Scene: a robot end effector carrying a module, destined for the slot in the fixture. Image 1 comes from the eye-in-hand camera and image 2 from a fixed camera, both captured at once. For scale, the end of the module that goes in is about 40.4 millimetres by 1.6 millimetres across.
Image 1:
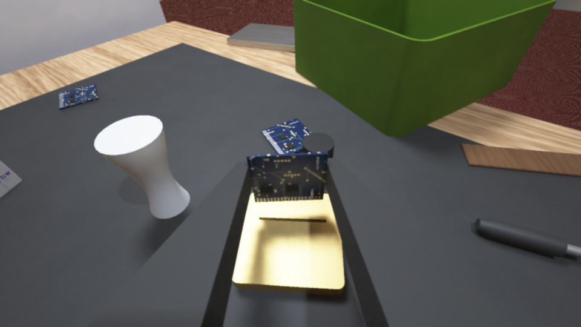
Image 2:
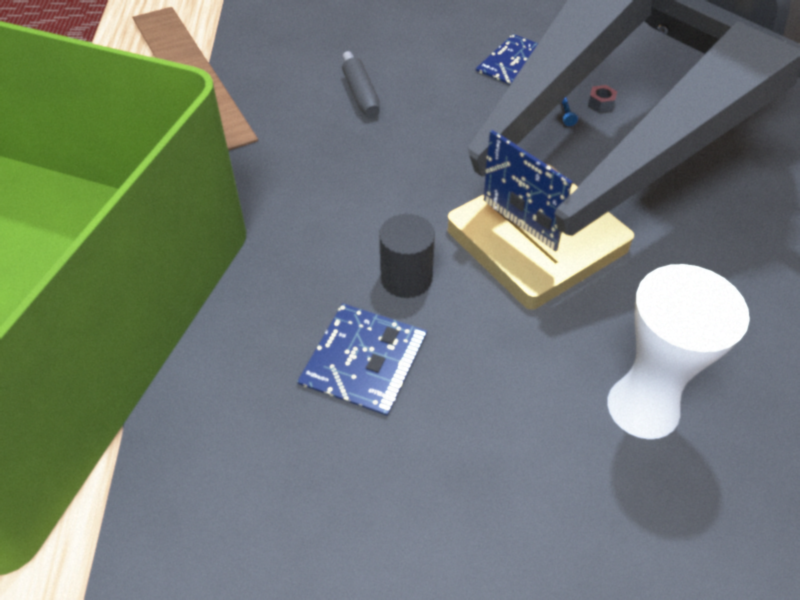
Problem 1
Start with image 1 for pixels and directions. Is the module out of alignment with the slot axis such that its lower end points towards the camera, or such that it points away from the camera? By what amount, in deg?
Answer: 0°
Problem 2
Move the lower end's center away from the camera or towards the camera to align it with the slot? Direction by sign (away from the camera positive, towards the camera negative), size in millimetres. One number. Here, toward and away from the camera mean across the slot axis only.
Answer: -6
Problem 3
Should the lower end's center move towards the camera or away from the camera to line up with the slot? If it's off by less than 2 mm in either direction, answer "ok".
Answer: Towards
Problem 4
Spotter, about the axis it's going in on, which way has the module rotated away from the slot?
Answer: Counterclockwise
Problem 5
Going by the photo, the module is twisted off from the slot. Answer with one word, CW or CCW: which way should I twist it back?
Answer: CW
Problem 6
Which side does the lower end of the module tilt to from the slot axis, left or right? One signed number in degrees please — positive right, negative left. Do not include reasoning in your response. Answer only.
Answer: -1
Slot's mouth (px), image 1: [292, 219]
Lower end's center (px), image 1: [289, 200]
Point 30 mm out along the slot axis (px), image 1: [290, 187]
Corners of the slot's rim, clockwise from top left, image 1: [259, 216], [326, 219], [326, 222], [258, 219]
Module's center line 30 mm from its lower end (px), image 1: [287, 164]
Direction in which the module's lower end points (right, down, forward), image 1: [0.02, 0.72, 0.70]
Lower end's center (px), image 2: [519, 225]
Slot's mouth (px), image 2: [524, 233]
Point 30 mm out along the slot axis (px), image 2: [534, 181]
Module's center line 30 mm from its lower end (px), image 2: [527, 169]
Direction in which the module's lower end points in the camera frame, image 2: [0.00, 0.64, 0.77]
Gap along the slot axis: 11 mm
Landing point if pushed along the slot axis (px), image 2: [516, 242]
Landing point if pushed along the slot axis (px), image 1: [289, 211]
